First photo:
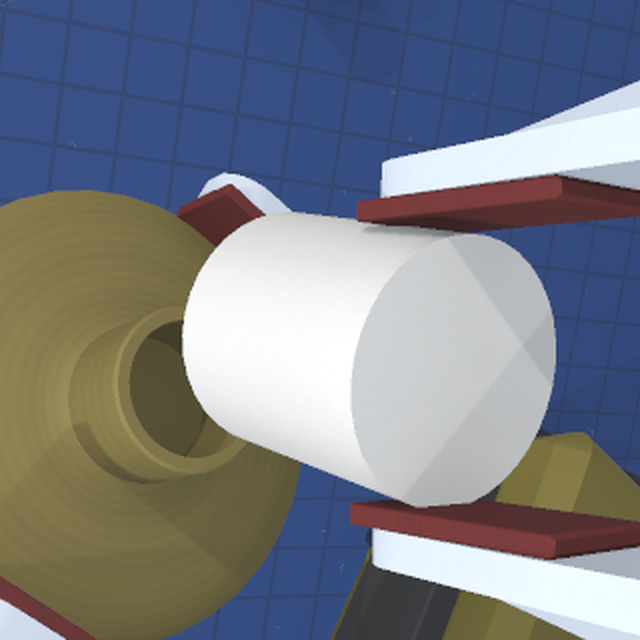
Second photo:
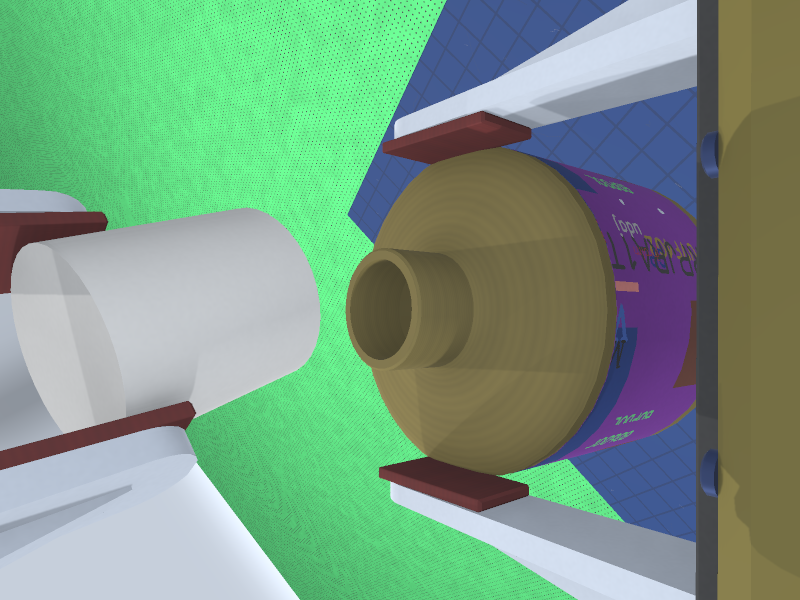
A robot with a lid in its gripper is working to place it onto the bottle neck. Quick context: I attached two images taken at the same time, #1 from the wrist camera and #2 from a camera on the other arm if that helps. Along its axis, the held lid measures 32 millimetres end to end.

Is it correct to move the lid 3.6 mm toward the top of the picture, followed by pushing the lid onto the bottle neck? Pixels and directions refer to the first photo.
No. That move goes the wrong way. Swing the lid's rear end 19° toward the top of the picture and 6° further from the camera, pivoting on its leading end. Shift the lid 3.6 mm toward the bottom of the picture. Then slide it straight on.
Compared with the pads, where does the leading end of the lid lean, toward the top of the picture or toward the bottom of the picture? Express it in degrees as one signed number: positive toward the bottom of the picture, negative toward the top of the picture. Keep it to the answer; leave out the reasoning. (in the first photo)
-9
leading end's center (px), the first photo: x=284, y=328
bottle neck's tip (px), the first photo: x=192, y=388
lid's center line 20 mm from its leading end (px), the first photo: x=388, y=355
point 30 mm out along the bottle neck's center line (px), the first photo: x=326, y=347
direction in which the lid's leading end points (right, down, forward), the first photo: [-0.66, -0.14, 0.74]
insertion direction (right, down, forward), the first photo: [-0.66, 0.20, 0.72]
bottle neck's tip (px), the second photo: x=378, y=309
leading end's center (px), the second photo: x=260, y=293
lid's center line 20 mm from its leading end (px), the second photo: x=149, y=327
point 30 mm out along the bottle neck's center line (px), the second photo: x=226, y=307
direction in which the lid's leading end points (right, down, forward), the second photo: [0.60, -0.25, 0.76]
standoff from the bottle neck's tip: 23.0 mm
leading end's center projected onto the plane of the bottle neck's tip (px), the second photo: x=370, y=296
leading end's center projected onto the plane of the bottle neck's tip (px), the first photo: x=186, y=362
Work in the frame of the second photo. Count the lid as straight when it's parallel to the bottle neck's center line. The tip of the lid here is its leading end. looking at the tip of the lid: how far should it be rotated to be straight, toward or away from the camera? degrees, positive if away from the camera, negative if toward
-12°
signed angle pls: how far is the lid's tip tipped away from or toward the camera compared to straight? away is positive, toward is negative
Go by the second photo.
+12°
